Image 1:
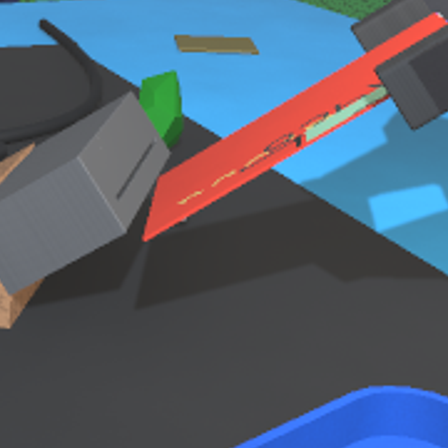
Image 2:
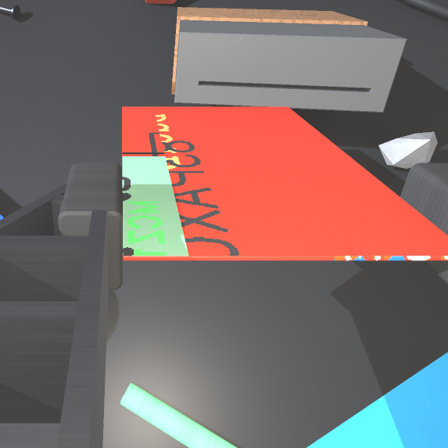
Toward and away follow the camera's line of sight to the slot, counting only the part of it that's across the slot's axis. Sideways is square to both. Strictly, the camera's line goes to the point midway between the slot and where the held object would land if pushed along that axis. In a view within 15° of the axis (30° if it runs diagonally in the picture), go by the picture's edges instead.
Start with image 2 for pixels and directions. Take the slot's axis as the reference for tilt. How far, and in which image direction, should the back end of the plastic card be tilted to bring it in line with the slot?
6° to the left
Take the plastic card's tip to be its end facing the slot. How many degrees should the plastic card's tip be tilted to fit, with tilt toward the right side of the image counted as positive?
6°
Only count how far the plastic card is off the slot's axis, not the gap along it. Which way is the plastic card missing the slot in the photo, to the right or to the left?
It's missing it to the left.
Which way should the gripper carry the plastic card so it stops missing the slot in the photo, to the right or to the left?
It should carry it to the right.
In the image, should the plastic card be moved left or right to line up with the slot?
Right
